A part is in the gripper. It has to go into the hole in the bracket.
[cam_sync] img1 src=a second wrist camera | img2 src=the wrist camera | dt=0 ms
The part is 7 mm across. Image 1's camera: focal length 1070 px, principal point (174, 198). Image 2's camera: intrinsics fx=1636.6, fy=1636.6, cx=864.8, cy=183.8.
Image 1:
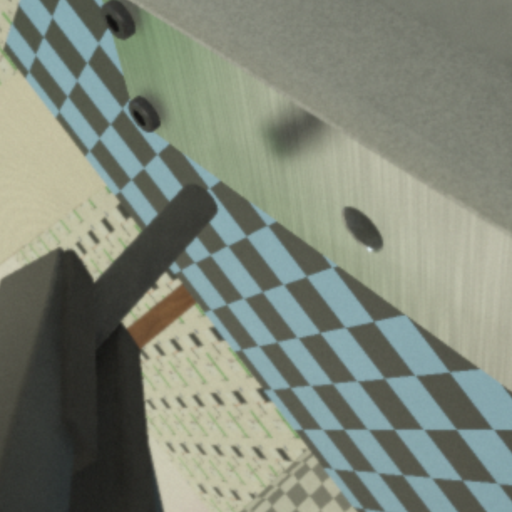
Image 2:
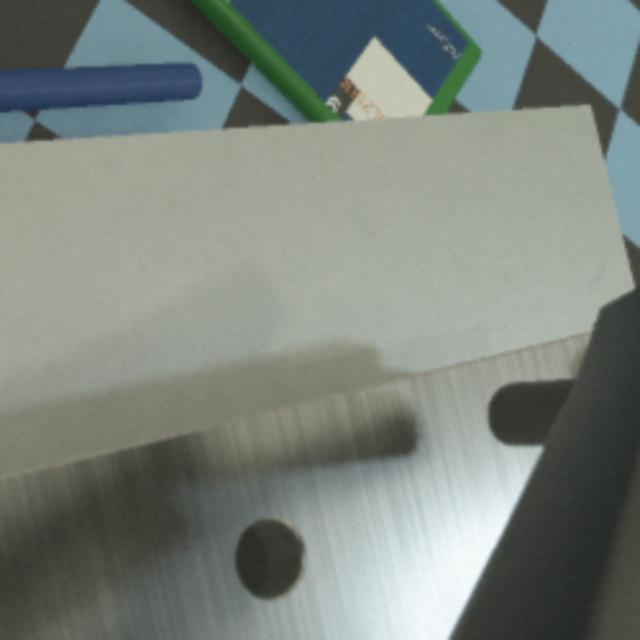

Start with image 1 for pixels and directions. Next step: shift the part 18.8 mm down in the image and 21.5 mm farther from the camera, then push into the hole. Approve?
No. That move goes the wrong way. Tilt the part's tail end 9 deg up in the image and 12 deg farther from the camera, pivoting on its tip. Move the part 18.8 mm down in the image and 21.5 mm closer to the camera. Then slide it straight in.
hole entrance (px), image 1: (362, 229)
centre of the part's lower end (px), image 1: (199, 200)
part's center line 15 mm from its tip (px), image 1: (144, 261)
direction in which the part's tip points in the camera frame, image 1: [0.58, -0.62, 0.53]
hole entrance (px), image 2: (271, 557)
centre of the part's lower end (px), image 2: (515, 414)
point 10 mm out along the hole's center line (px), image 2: (338, 545)
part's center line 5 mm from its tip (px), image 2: (540, 413)
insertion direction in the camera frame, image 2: [-0.82, 0.23, 0.52]
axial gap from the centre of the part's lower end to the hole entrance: 8.4 mm
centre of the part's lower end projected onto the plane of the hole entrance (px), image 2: (461, 426)
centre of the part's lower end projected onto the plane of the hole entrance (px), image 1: (238, 170)
